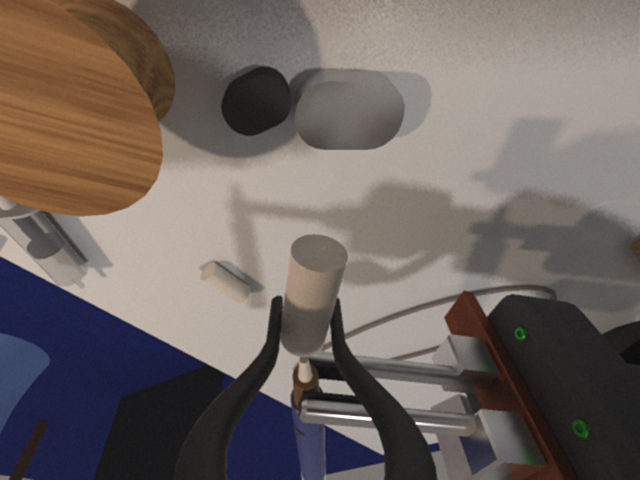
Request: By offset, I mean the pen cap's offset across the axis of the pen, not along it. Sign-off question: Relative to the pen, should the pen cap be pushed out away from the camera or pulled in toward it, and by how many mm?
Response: In toward the camera, 2 mm

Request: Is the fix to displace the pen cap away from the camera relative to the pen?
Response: No

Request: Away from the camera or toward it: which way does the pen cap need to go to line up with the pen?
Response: toward

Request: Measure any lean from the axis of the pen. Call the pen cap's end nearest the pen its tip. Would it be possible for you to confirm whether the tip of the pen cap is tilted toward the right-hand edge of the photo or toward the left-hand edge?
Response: It is tilted toward the left-hand edge.
